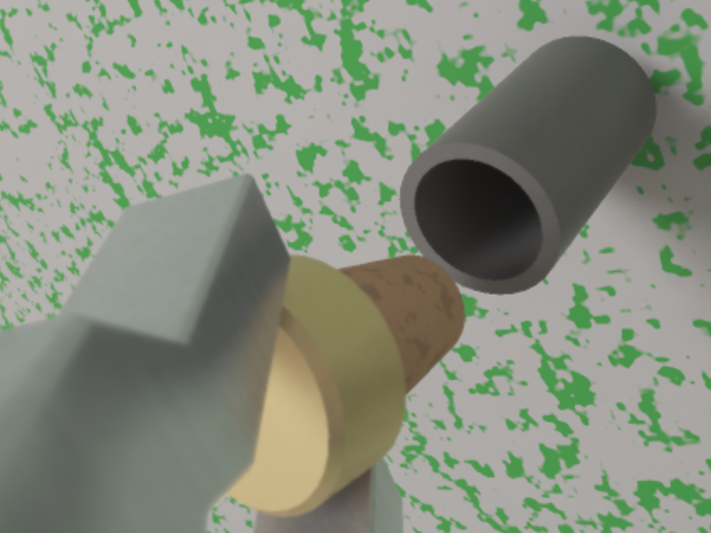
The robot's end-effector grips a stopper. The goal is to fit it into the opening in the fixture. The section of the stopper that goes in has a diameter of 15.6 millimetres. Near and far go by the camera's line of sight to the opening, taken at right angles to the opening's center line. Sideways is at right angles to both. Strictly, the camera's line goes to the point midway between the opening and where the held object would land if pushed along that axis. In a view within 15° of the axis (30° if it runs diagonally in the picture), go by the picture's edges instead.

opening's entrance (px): [475, 221]
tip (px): [418, 305]
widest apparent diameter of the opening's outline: 141 px
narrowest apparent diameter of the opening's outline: 106 px
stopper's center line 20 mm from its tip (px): [305, 367]
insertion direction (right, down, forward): [0.58, -0.47, 0.66]
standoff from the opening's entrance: 10.4 mm
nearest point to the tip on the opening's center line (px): [432, 268]
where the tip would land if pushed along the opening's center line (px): [460, 258]
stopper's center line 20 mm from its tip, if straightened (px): [318, 418]

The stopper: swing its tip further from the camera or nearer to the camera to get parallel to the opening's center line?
nearer

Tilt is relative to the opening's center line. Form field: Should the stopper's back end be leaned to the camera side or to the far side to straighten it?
The back end should be leaned 11° to the far side.

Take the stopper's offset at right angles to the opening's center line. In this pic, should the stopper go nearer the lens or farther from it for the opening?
Nearer

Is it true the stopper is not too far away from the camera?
No

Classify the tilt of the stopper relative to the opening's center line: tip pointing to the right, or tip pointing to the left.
right

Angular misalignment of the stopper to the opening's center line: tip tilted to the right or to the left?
right
